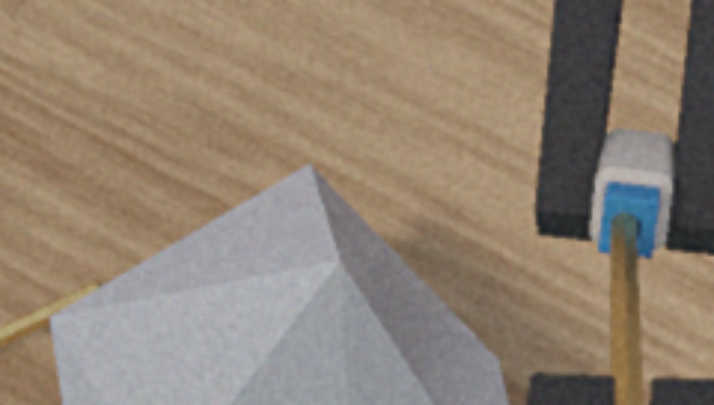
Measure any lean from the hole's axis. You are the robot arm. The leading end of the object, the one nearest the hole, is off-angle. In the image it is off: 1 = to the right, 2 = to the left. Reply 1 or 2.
2

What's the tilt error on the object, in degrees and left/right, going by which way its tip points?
4° left

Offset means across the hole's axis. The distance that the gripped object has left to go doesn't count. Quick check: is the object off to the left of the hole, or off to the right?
It's off to the left.
